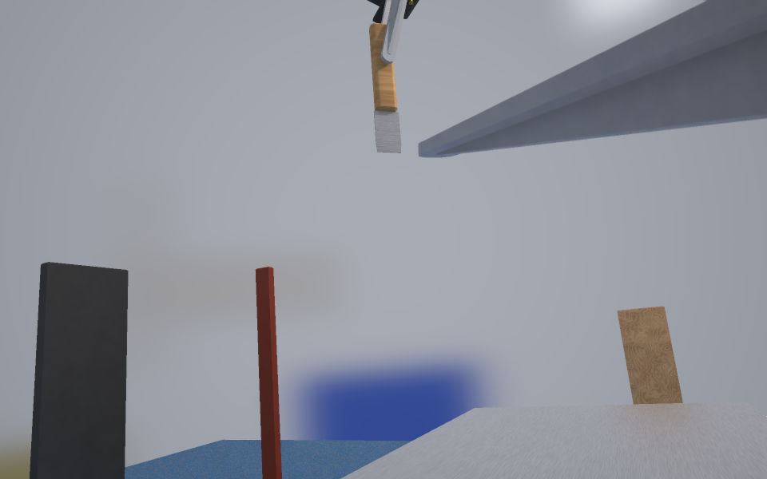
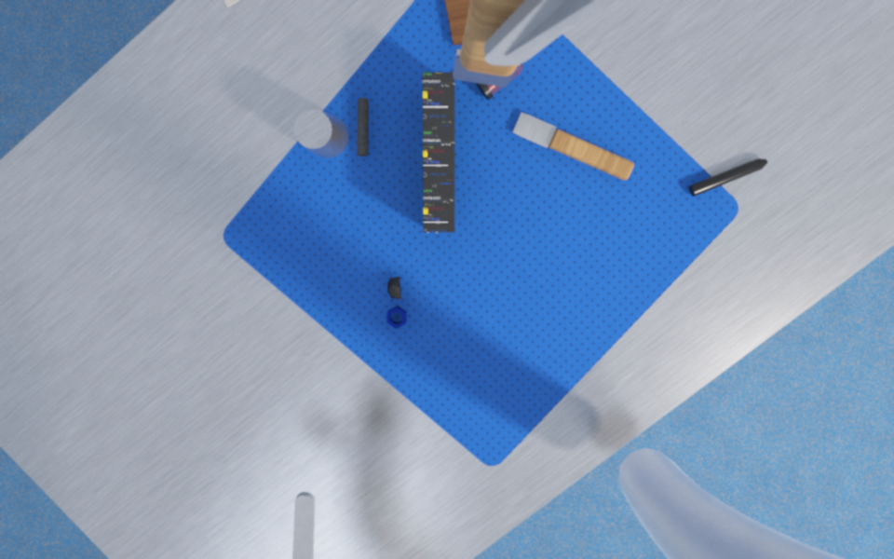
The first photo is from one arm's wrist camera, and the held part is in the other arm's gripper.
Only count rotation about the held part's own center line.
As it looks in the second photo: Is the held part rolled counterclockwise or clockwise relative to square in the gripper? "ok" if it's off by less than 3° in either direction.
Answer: Clockwise
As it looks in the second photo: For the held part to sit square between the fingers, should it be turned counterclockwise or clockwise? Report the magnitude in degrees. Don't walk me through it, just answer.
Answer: Counterclockwise, 10°
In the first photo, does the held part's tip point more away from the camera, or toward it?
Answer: Toward
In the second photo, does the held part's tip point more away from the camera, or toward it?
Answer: Away
